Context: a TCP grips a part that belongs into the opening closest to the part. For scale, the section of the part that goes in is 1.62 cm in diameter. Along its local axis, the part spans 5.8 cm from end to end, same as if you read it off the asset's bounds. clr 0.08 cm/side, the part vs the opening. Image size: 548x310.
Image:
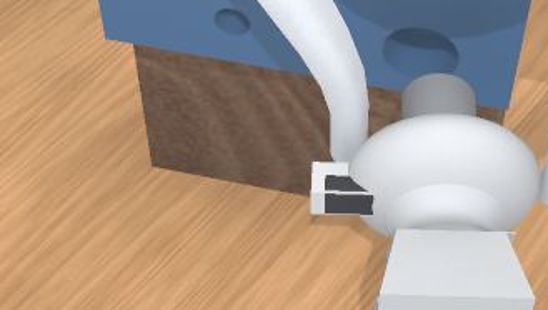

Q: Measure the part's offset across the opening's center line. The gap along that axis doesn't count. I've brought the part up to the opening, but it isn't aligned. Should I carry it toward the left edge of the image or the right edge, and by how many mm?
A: The left edge, 6 mm

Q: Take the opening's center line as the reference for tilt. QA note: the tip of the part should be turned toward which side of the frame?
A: Right

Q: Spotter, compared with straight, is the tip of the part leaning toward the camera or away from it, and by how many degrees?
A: Away from the camera, 2°

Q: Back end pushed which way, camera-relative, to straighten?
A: Away from the camera.
